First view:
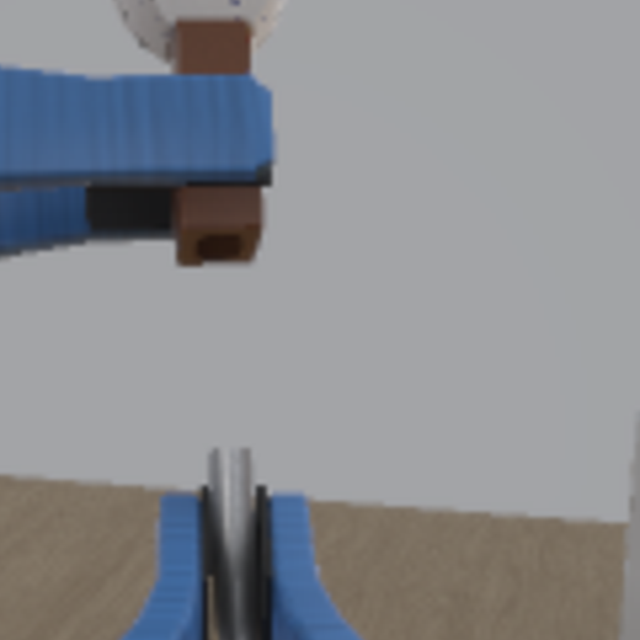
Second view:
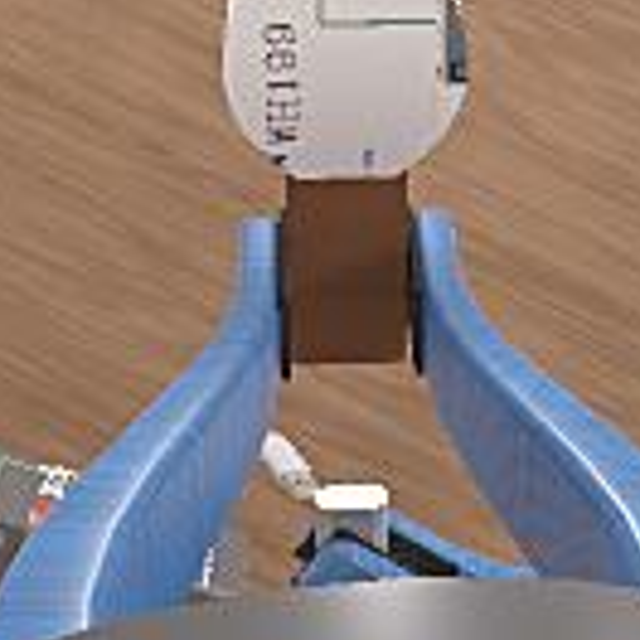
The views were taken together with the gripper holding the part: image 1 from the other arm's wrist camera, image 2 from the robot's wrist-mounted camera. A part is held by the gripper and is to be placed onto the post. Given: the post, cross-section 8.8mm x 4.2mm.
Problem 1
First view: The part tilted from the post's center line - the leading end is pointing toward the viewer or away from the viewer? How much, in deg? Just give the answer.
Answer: 0°
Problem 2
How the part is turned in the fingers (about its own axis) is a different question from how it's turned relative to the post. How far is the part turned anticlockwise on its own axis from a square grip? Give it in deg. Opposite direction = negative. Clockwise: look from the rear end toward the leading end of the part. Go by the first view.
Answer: 0
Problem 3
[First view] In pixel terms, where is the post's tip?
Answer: [228, 454]
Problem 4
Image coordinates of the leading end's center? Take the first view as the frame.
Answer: [218, 247]
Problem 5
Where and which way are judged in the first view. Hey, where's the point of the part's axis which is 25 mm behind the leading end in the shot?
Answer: [207, 29]
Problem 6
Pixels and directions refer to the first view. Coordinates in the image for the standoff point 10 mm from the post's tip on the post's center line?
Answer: [224, 358]
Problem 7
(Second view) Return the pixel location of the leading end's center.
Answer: [348, 345]
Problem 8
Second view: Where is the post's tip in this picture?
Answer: [351, 497]
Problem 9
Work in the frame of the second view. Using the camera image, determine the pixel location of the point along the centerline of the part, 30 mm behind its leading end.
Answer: [343, 101]
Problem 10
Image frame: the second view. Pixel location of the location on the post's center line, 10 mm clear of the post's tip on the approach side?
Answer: [350, 430]
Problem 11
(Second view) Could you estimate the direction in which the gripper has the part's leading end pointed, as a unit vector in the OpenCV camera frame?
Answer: [0.04, 0.90, 0.43]
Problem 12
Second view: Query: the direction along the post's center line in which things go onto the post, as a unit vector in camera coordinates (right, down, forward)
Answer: [0.04, 0.90, 0.43]
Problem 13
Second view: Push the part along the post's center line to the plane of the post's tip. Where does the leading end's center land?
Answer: [351, 497]
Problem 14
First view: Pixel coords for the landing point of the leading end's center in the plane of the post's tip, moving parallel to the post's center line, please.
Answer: [228, 454]
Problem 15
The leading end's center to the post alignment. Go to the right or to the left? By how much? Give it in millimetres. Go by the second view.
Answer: 0.0 mm
